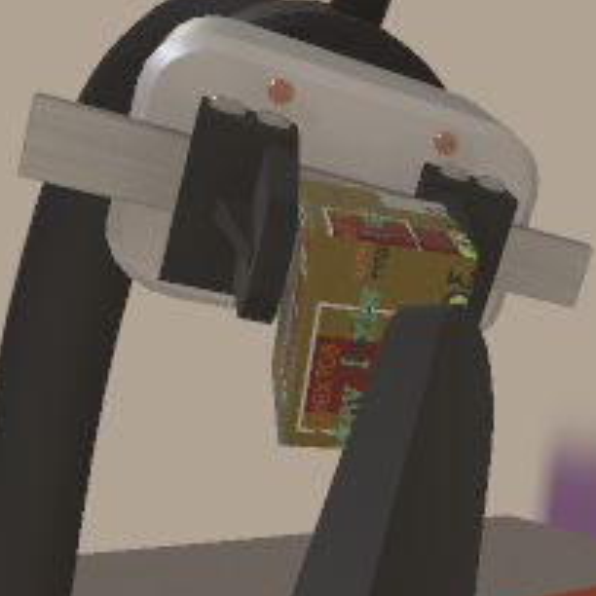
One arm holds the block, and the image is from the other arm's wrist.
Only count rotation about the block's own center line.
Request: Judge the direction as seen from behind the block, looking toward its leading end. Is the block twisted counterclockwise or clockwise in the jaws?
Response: clockwise

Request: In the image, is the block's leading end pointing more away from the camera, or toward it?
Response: toward

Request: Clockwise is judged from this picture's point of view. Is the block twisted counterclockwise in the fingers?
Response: yes
